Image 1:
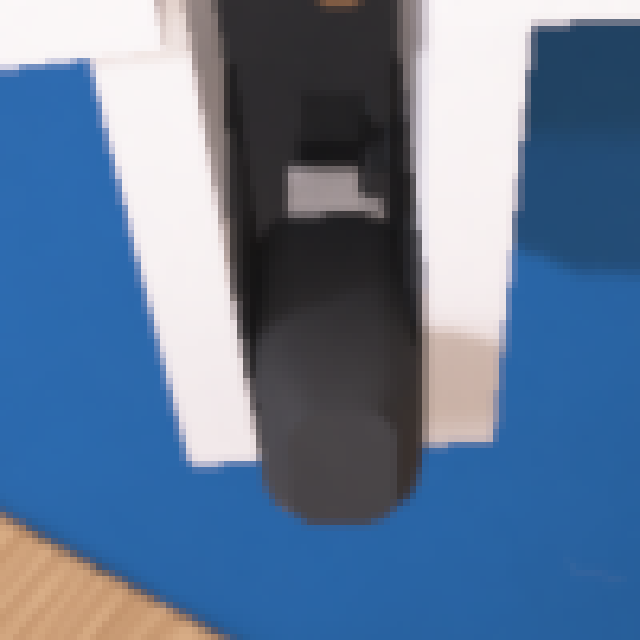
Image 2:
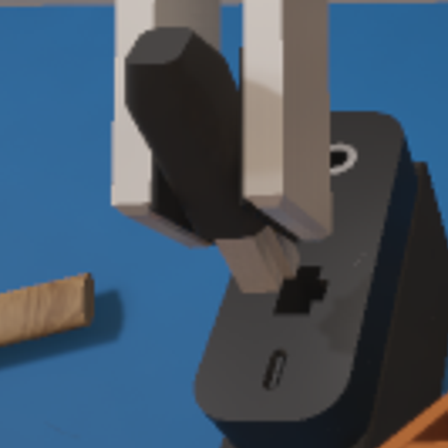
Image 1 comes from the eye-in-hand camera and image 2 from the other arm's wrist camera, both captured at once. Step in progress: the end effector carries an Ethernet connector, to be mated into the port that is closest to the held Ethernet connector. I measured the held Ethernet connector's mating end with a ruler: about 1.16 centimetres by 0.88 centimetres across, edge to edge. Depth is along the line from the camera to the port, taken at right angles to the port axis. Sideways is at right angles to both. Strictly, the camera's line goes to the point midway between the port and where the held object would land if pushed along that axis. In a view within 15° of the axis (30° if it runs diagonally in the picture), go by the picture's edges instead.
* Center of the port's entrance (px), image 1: [334, 147]
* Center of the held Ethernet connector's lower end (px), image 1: [324, 223]
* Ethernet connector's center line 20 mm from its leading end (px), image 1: [330, 312]
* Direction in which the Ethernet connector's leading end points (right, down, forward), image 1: [-0.09, -0.63, 0.77]
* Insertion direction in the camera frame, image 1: [-0.09, -0.70, 0.71]
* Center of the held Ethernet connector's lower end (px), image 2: [268, 270]
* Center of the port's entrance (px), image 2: [297, 289]
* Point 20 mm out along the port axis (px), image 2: [261, 222]
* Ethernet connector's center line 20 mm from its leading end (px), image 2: [228, 188]
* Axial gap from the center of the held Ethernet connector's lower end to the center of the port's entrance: 10.5 mm
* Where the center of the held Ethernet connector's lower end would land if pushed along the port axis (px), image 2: [287, 303]
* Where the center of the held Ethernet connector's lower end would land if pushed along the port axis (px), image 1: [321, 176]
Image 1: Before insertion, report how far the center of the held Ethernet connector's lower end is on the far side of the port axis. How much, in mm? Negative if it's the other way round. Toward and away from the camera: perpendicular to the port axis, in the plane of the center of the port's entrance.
+3.1
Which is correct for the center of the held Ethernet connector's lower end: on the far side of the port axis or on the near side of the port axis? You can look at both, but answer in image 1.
Far side
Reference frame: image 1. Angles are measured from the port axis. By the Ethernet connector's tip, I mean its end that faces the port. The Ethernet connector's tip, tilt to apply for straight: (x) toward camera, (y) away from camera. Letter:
x
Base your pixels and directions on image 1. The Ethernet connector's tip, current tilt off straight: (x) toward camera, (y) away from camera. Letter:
y
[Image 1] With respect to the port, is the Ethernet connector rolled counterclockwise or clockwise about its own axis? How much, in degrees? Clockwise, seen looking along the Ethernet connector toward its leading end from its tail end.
3° counterclockwise
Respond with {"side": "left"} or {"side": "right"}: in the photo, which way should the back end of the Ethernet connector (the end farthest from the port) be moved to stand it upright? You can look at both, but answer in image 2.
{"side": "left"}
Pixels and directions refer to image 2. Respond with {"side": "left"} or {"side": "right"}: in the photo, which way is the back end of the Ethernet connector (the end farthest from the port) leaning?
{"side": "right"}
